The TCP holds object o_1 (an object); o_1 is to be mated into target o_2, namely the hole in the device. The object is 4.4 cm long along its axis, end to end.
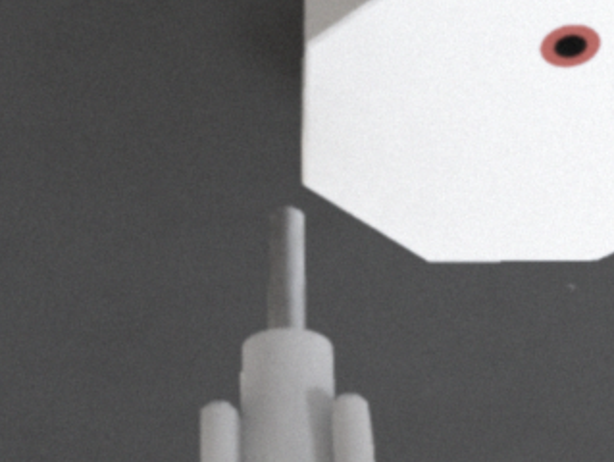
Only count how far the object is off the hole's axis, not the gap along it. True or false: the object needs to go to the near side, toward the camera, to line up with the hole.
True

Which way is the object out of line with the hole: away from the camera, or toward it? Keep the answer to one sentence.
It is out of line away from the camera.

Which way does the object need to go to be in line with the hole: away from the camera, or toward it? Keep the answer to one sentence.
It needs to go toward the camera.

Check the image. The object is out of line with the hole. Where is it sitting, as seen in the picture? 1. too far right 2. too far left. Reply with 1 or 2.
2

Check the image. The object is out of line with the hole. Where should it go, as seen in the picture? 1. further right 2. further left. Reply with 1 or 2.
1

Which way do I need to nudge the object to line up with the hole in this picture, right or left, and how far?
Right, 36 mm
